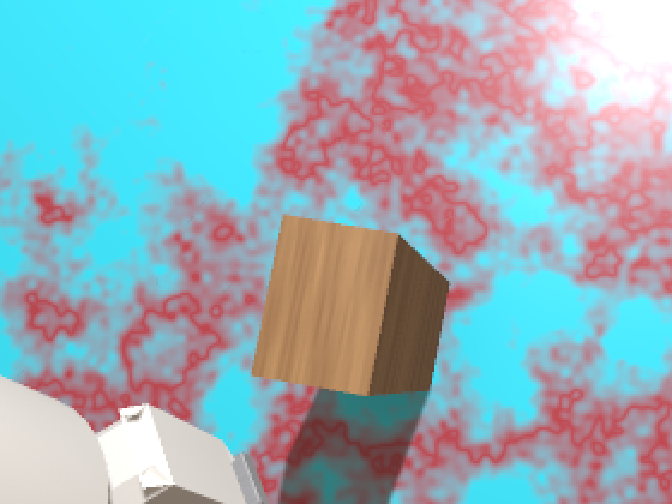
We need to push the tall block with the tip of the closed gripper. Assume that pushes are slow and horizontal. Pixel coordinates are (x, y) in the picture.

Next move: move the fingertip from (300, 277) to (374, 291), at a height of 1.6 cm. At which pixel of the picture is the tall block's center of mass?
(371, 319)

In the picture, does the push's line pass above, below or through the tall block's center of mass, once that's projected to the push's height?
Above it

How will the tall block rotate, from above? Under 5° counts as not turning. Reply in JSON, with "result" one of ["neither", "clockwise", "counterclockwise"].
{"result": "clockwise"}
